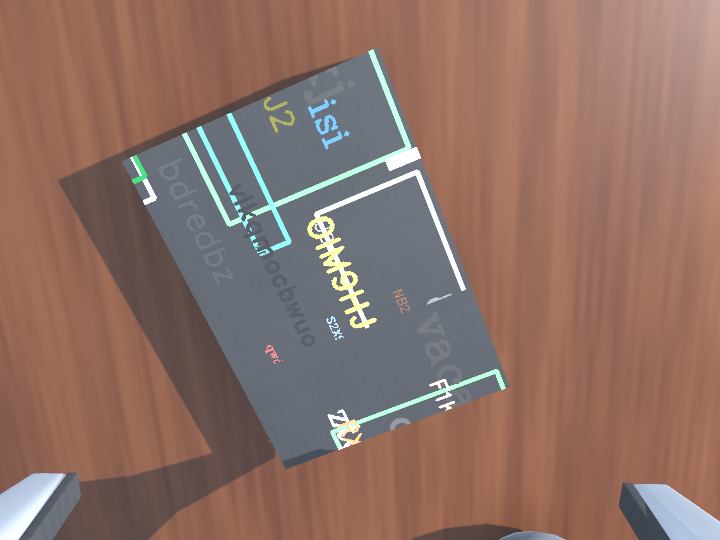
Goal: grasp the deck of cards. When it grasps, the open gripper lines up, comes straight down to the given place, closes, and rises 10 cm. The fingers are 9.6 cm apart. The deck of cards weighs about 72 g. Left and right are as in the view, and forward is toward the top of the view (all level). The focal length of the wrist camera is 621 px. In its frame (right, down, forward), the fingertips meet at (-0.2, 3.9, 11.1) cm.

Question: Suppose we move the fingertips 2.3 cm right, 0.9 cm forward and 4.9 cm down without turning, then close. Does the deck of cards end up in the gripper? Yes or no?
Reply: No

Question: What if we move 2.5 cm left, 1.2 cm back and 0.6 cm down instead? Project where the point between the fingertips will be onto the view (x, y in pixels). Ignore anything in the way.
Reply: (222, 523)

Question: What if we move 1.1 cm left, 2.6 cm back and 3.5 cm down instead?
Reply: (307, 489)
